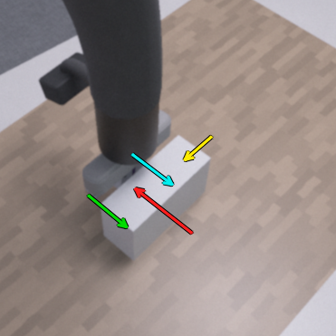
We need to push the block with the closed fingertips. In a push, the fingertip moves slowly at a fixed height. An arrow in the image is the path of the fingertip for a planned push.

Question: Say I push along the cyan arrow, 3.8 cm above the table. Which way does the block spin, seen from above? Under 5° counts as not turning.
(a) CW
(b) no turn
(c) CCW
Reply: a

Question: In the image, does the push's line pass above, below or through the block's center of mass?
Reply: Above it

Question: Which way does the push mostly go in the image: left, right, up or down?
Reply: right
